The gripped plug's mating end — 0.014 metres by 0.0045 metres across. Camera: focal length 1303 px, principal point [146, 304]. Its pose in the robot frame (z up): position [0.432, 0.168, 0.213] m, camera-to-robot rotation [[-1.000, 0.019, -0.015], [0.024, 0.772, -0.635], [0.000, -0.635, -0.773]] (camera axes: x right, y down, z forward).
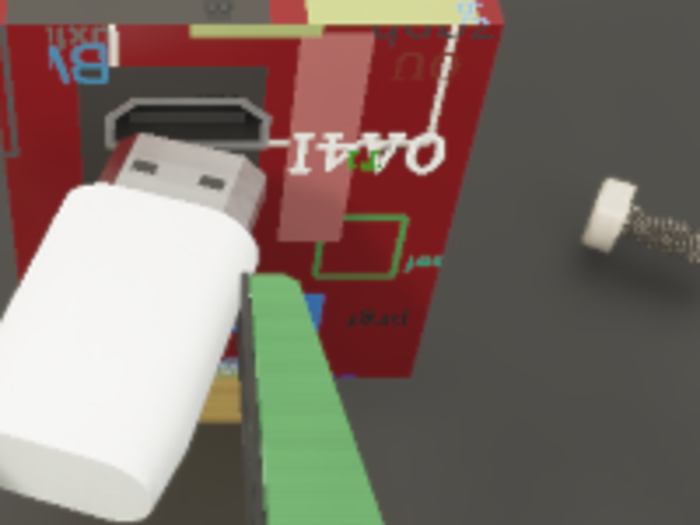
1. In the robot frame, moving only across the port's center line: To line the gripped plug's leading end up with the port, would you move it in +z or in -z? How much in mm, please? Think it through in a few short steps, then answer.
Move right ≈ -0.3 mm, along [-1.00, 0.02, 0.05]
Move away from the camera ≈ 3.1 mm, along [-0.05, 0.00, -1.00]
z: -0.3 × 0.05 + 3.1 × -1.0 = -3.1 mm
Answer: 3.1 mm -z

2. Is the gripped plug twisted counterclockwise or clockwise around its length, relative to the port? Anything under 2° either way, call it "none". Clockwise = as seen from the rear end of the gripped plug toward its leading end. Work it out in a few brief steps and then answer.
Across its leading end, its midline runs from [119, 143] to [267, 178]
Matched to the port, that would run from [119, 143] to [267, 178]
So it's rolled about 0°
Answer: none

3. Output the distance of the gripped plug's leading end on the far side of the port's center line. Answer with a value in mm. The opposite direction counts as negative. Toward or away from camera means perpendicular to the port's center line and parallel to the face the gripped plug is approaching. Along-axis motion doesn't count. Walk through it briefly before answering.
Leading end at [192, 161], port at [187, 123]
Gap along the axis ≈ 8.3 mm
Pushed straight in, it lands at [190, 99]
Its miss has a component of 24.1 px towards the camera
Scale that way ≈ 7.85 px/mm
Offset = 24.1 / 7.85 = 3.1 mm
Answer: -3.1

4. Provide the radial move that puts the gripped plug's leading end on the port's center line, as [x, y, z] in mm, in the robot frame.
[0.2, 0.0, -3.1]

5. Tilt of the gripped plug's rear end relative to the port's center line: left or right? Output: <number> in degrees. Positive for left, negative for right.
18

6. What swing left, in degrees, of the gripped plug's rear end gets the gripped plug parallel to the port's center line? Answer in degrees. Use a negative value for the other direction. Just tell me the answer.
-18

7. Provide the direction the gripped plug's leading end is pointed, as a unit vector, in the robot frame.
[-0.34, -0.94, -0.01]

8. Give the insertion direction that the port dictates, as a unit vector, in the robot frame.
[-0.02, -1.00, 0.00]

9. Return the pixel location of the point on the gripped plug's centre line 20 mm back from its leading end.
[119, 324]

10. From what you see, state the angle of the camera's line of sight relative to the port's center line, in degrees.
43

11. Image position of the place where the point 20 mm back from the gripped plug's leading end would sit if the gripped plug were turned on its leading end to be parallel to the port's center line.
[197, 335]

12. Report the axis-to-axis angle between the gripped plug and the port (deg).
19
